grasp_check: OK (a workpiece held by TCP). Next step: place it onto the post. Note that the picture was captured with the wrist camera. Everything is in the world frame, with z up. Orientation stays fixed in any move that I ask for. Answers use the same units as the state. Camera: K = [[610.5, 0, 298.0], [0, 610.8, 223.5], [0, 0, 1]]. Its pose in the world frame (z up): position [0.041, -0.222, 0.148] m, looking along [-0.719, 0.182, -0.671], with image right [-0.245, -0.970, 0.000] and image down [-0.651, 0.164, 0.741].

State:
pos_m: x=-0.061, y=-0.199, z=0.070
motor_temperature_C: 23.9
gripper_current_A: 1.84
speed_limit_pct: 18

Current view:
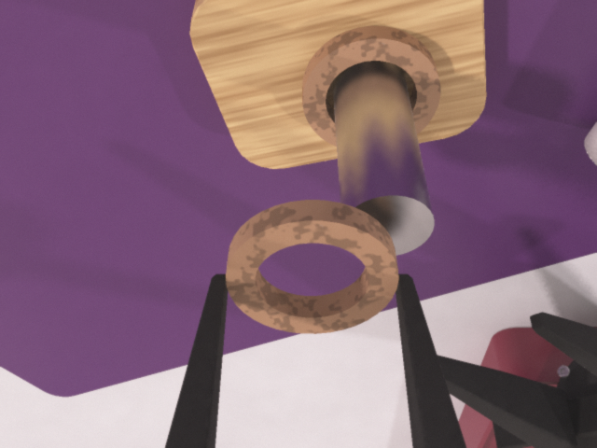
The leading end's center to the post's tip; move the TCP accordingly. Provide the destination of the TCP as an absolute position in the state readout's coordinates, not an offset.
x=-0.059, y=-0.216, z=0.066
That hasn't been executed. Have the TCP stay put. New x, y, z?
x=-0.061, y=-0.199, z=0.070
